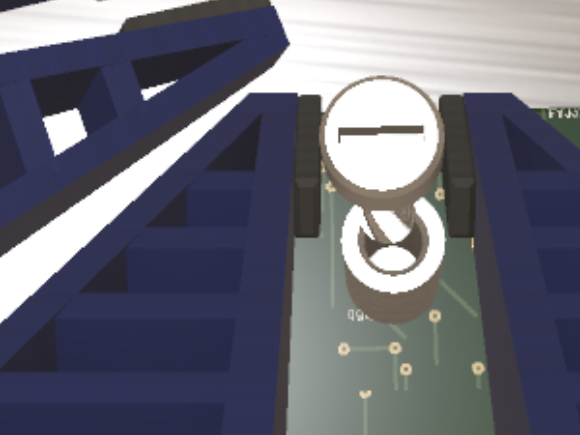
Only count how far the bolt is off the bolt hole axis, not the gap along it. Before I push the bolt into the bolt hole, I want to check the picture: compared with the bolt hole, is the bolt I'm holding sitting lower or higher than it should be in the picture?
higher
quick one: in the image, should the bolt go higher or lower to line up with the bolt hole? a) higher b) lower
b
